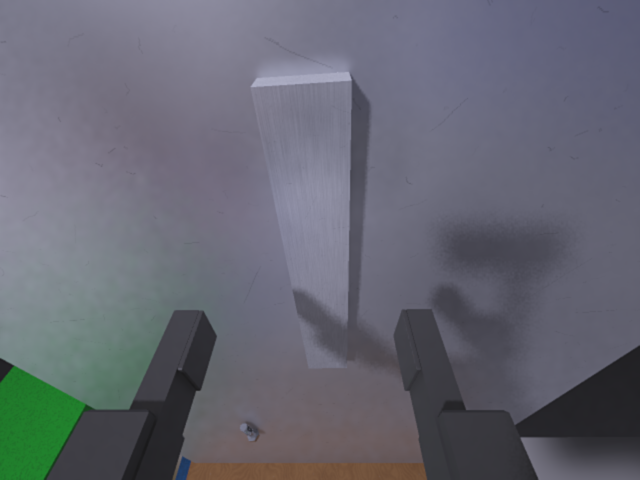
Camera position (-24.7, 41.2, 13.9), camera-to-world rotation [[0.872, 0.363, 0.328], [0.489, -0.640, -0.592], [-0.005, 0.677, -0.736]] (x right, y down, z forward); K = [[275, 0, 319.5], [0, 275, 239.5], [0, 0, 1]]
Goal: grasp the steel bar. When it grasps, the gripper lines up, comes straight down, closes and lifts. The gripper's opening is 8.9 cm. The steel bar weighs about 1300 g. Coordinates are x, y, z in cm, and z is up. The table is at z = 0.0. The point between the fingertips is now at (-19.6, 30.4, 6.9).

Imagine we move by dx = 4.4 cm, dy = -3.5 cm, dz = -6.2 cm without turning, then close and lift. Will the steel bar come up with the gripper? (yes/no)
yes
